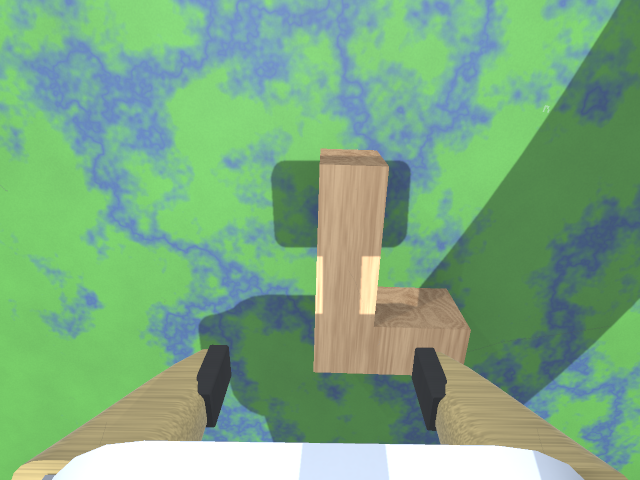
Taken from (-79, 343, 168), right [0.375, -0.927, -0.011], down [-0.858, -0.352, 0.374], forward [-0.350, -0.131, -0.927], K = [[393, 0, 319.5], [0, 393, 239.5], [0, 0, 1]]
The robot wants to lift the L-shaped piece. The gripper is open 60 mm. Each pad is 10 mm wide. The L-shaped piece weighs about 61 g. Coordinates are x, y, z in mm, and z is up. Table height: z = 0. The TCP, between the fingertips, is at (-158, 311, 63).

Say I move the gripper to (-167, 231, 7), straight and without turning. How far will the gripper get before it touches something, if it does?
About 52 mm

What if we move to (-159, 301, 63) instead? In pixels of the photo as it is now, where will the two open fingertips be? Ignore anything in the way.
(260, 373) and (440, 375)

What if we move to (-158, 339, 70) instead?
(135, 347) and (334, 350)

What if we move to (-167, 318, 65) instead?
(200, 380) and (382, 383)
